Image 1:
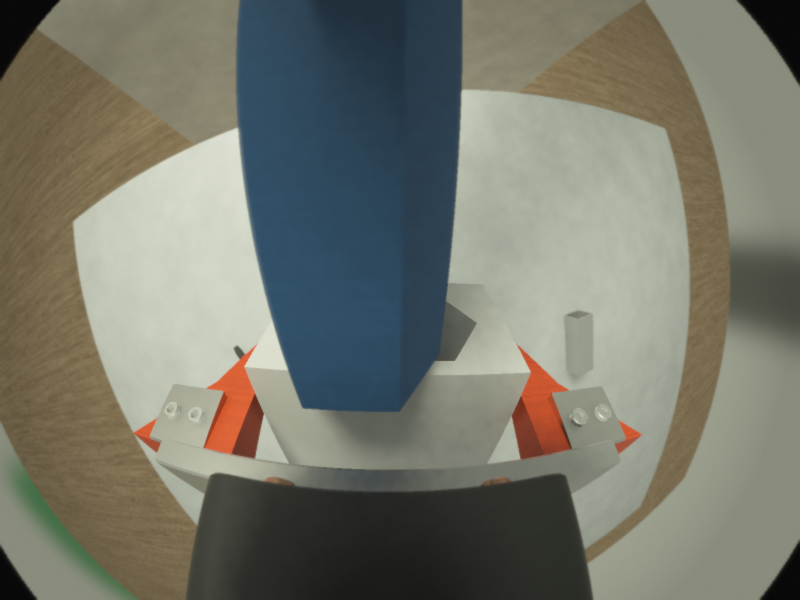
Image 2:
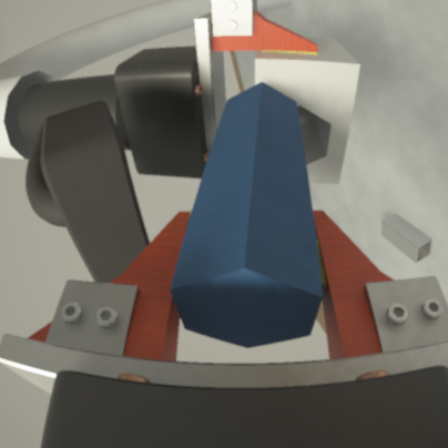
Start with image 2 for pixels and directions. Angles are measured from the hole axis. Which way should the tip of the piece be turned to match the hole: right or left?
Left

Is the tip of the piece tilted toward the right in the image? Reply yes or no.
yes

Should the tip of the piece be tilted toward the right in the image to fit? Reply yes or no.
no

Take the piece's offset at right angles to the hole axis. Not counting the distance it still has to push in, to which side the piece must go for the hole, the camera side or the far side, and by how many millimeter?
To the far side, 14 mm.

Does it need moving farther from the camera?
Yes.

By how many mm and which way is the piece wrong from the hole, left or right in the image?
14 mm left

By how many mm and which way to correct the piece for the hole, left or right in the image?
14 mm right

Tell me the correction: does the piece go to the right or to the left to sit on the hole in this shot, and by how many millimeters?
To the right, 14 millimeters
